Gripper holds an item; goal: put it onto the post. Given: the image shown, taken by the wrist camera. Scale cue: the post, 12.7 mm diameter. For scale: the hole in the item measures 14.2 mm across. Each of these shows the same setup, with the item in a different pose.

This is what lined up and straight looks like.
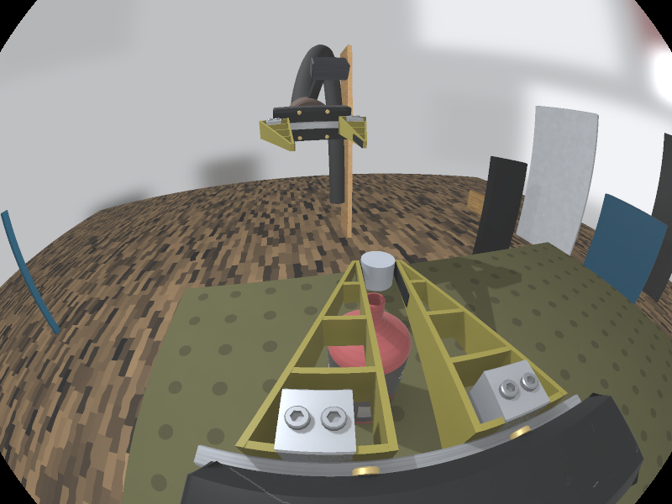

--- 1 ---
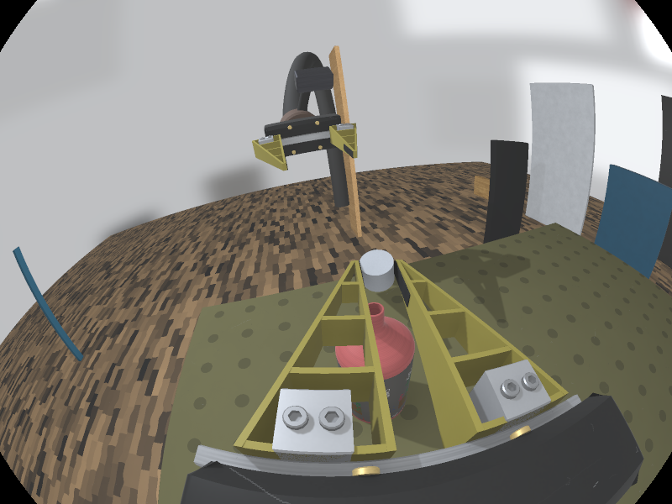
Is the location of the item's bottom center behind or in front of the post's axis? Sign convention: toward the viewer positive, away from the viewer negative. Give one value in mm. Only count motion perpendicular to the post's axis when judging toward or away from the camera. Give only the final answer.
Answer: -0.6

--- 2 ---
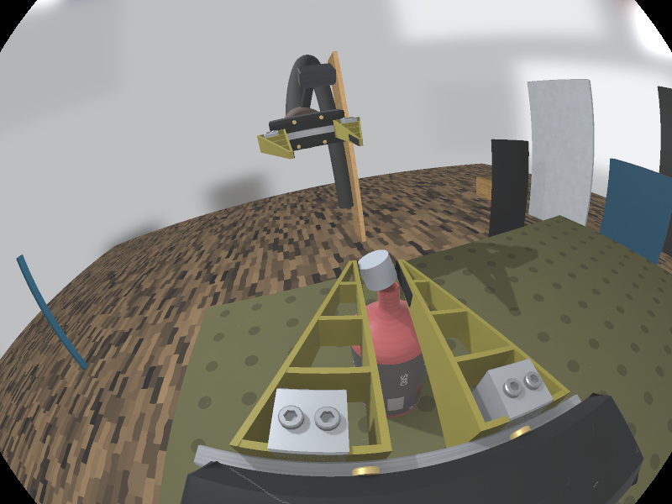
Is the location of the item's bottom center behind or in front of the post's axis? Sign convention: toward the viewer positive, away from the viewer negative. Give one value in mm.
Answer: +5.7

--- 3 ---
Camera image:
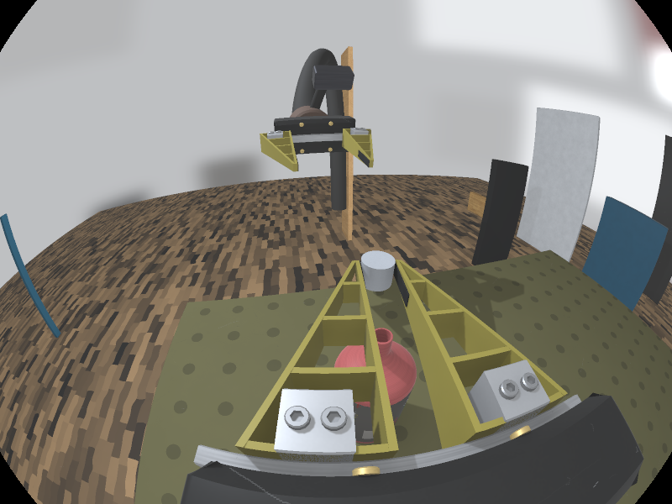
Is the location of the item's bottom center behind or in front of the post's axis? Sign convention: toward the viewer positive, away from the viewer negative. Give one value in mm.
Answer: -12.8

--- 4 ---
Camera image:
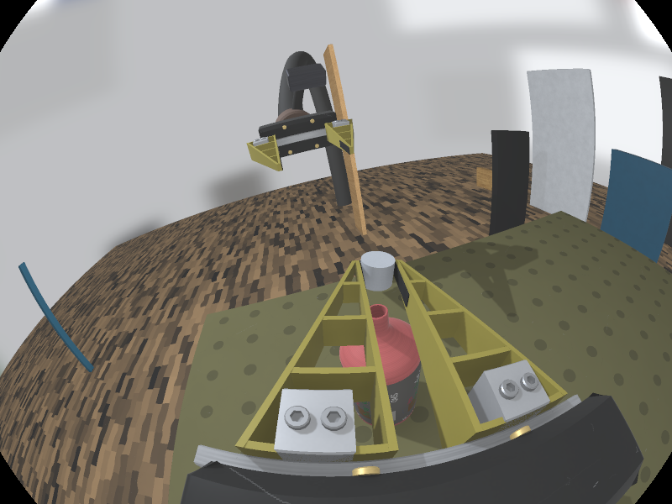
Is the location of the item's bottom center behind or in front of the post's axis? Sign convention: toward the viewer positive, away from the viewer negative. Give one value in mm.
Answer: -4.5

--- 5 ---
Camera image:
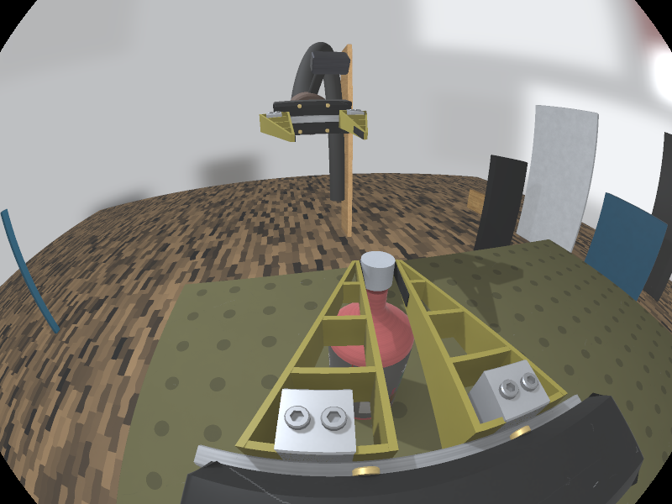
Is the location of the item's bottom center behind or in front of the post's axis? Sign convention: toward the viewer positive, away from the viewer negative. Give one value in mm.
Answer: +0.1

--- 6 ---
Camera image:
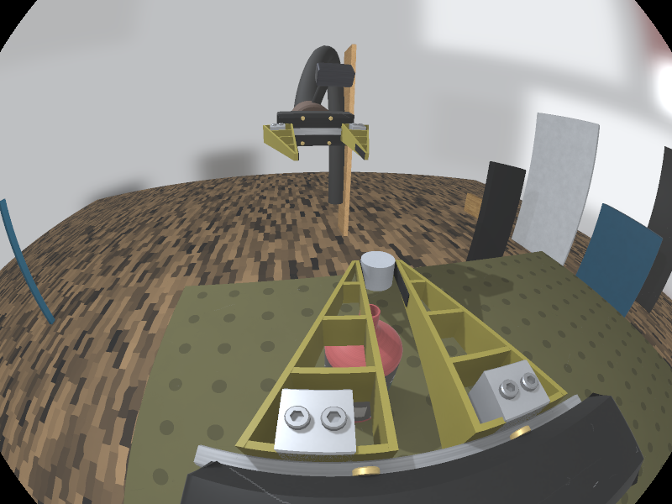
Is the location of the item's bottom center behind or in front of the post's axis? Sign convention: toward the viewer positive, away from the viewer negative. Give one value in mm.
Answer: +4.1

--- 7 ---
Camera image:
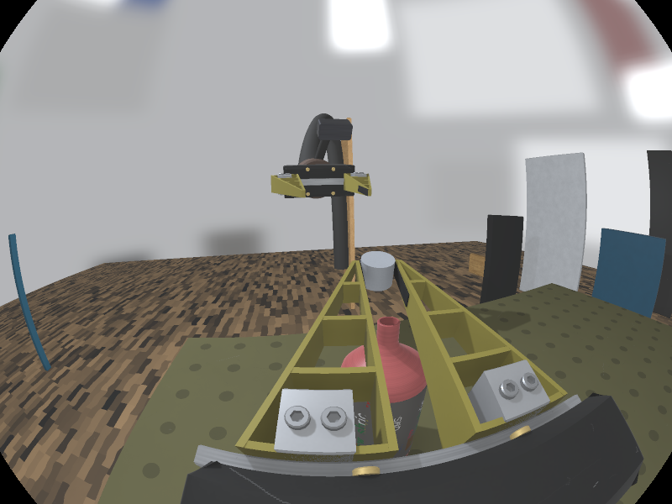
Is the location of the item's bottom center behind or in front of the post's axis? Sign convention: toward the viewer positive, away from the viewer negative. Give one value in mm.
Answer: -2.1
